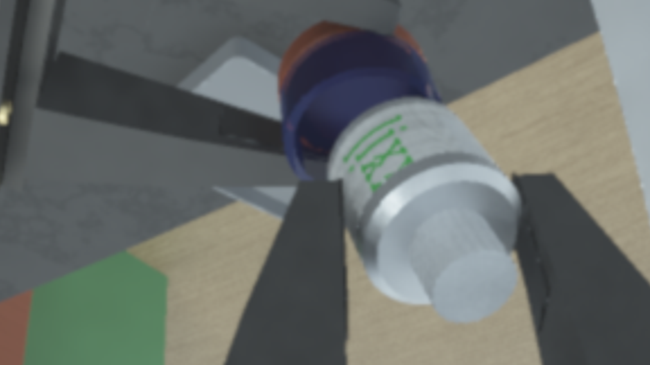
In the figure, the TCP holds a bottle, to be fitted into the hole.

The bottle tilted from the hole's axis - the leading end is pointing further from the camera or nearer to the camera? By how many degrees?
further, 6°
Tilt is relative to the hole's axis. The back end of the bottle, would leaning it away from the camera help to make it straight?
Yes
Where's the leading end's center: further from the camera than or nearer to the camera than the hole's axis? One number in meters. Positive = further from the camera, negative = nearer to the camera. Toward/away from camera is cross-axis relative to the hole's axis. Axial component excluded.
-0.002
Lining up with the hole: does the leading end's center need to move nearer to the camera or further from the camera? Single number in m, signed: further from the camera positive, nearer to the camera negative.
0.002
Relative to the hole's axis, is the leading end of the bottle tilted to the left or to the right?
left
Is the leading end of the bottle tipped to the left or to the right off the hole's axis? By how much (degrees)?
left, 8°
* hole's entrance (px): (366, 137)
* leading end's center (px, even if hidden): (397, 160)
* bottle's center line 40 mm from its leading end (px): (473, 285)
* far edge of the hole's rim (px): (382, 190)
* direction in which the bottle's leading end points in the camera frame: [-0.23, -0.34, 0.91]
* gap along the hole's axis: 0.013 m
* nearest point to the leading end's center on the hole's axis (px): (376, 176)
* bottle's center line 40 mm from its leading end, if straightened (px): (442, 313)
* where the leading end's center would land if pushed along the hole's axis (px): (386, 122)
